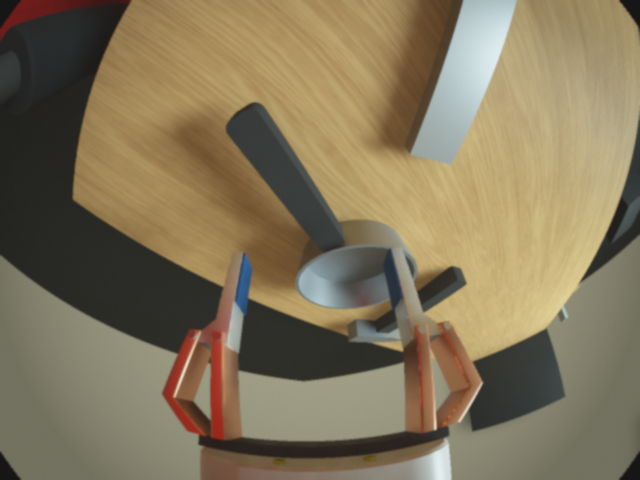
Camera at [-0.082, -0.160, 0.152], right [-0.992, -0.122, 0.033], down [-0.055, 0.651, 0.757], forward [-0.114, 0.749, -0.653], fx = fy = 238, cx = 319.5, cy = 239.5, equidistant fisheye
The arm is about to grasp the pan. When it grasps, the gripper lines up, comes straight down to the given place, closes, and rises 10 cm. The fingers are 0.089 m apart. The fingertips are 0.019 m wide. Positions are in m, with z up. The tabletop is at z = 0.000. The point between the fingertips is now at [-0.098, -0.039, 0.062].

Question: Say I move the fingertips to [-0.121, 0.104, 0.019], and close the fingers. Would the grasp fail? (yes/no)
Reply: yes
